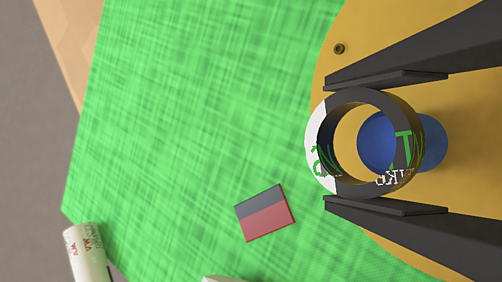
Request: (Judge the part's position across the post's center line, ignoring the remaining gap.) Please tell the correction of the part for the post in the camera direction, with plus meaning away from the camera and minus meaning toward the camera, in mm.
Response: -3.9 mm

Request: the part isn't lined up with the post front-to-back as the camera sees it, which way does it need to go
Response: forward, toward the camera

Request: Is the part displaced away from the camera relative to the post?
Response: Yes
